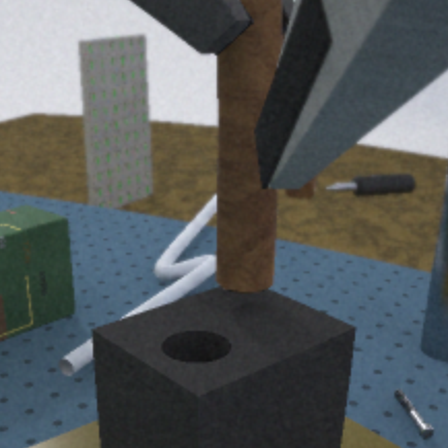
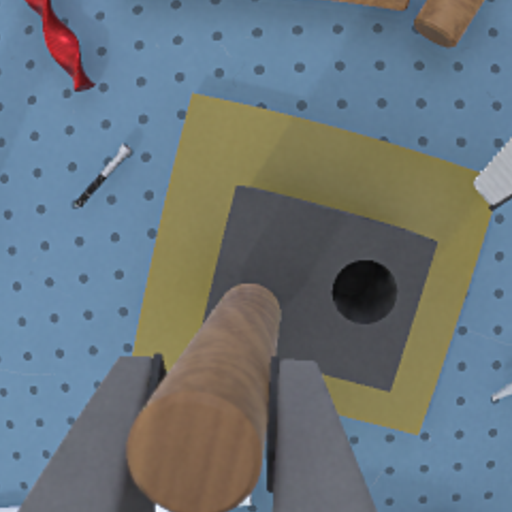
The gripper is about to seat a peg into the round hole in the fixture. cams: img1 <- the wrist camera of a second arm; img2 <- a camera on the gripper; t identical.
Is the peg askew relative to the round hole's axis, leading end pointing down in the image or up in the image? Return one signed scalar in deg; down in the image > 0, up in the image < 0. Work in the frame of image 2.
1
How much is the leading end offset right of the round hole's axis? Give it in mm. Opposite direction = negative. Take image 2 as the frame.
-27
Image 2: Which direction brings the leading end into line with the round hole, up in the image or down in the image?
up
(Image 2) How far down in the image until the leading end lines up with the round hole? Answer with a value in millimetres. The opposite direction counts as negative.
-4
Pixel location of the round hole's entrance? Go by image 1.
(196, 346)
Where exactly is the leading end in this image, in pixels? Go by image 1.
(244, 283)
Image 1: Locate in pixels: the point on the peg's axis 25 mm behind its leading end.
(247, 187)
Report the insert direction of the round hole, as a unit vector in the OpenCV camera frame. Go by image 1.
[0.06, 0.87, 0.48]
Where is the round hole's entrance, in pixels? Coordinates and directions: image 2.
(364, 292)
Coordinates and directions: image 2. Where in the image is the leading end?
(249, 313)
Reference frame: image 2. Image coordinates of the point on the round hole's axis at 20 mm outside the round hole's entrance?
(374, 307)
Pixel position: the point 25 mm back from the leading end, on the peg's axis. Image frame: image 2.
(240, 336)
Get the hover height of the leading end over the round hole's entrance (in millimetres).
5
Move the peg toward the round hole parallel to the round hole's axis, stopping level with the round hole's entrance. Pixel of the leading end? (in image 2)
(250, 309)
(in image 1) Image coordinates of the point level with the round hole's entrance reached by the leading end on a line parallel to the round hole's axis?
(244, 301)
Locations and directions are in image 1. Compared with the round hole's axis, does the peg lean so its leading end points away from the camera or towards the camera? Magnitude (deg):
1° away
